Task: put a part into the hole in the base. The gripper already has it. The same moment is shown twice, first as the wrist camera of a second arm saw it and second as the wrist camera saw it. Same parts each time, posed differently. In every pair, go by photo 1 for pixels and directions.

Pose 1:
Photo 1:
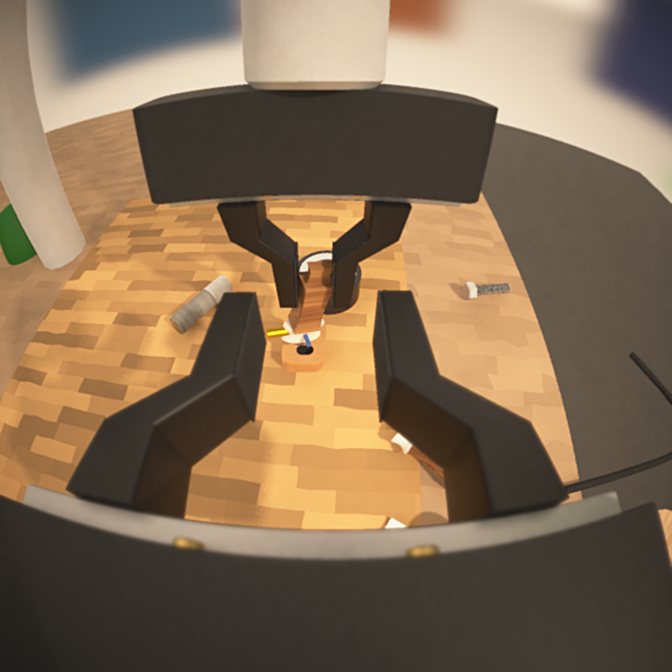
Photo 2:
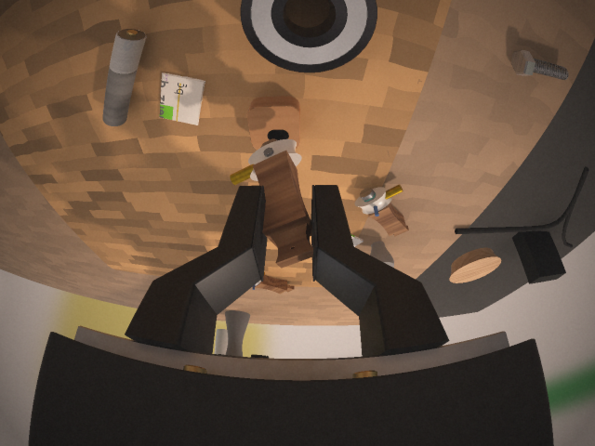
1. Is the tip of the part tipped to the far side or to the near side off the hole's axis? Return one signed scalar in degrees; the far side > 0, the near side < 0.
+2

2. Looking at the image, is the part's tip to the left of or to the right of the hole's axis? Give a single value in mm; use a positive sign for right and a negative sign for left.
-3.0

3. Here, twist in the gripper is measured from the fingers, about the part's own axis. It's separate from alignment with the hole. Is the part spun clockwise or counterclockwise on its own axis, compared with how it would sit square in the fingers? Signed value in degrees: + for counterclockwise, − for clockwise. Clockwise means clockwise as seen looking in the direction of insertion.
+20

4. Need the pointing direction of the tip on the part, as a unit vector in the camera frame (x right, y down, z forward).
[-0.24, 0.58, 0.78]

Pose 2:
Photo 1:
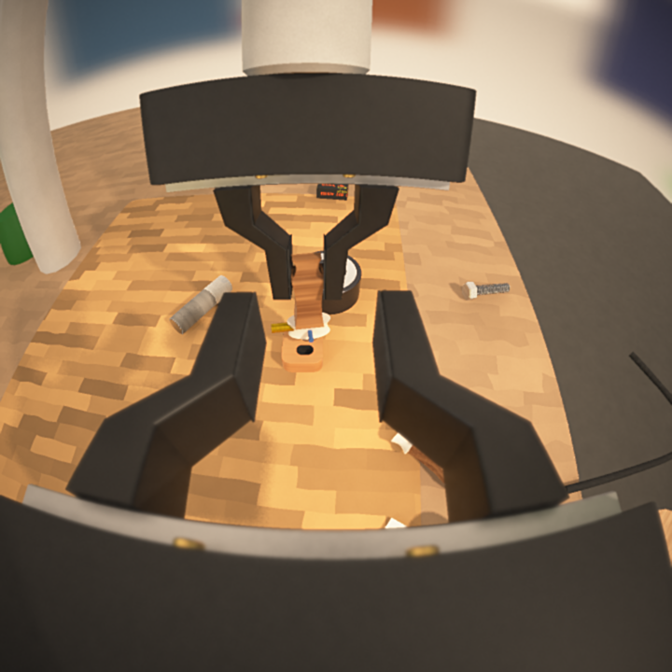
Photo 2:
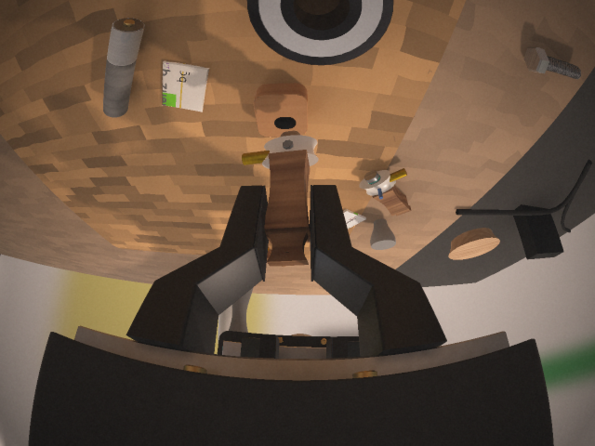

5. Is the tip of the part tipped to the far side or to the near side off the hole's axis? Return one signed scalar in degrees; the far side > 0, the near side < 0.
0

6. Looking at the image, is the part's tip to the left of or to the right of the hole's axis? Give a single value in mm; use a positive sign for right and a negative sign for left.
+3.0

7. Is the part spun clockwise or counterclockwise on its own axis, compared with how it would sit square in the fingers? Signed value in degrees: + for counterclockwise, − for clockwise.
+7

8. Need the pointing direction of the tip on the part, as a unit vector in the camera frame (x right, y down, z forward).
[-0.02, 0.60, 0.80]

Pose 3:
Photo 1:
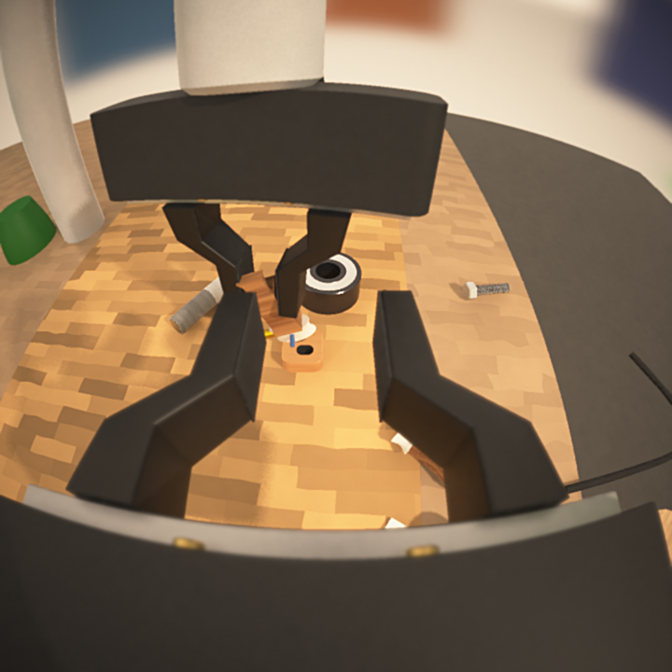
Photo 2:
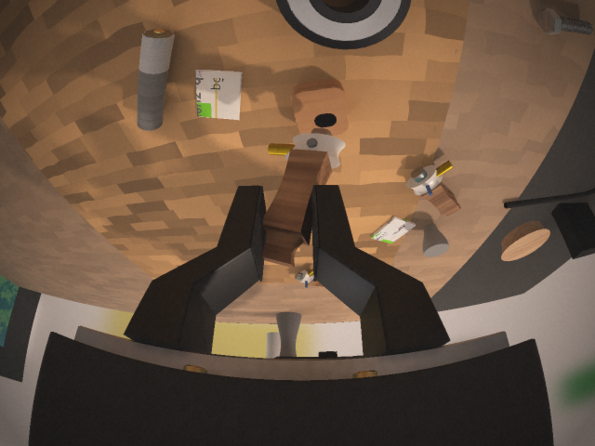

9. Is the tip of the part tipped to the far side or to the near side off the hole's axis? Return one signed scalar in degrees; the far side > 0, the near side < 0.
+8

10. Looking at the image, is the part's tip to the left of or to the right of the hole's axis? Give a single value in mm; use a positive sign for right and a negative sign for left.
-2.4

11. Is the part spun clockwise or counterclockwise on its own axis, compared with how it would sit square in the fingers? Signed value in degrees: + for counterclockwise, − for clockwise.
+14

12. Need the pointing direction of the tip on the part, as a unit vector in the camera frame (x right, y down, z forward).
[0.32, 0.43, 0.84]
